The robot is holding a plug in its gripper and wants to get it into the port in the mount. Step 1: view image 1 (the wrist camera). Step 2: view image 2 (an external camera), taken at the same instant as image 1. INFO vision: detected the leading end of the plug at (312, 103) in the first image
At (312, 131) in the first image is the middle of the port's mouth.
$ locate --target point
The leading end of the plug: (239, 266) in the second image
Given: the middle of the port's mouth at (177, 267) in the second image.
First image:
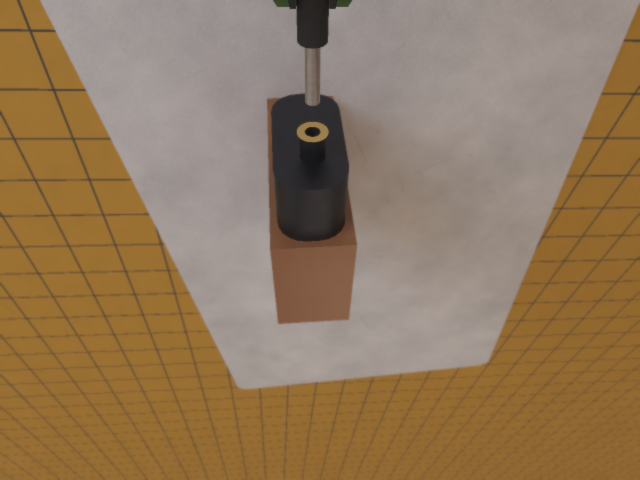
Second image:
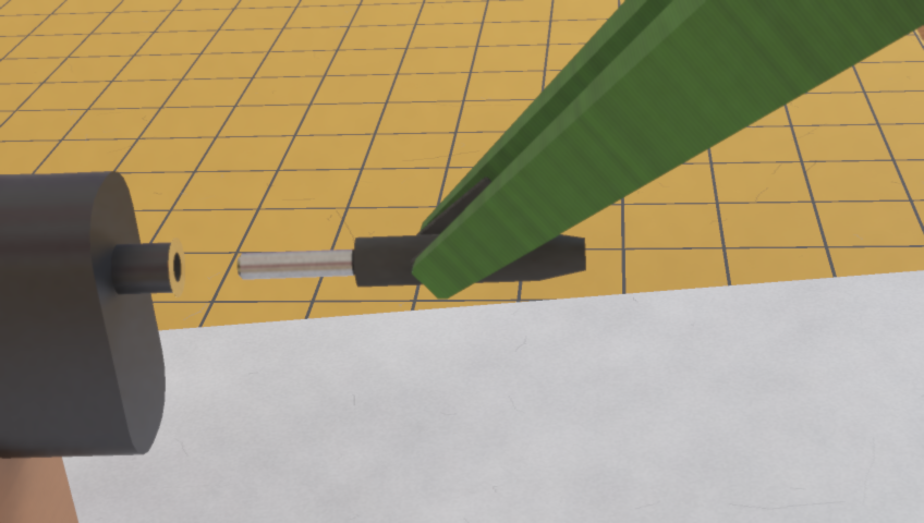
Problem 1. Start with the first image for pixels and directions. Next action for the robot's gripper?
It's lined up and straight, so push it straight in.
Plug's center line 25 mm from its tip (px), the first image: (312, 12)
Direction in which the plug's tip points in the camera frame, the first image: [0.00, 0.63, 0.78]
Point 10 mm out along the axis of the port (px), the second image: (242, 264)
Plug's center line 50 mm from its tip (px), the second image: (571, 254)
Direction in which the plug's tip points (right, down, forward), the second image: [-1.00, 0.04, 0.07]
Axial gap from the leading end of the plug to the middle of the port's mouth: 9.5 mm
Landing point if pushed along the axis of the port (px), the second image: (177, 268)
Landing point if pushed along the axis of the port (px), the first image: (312, 131)
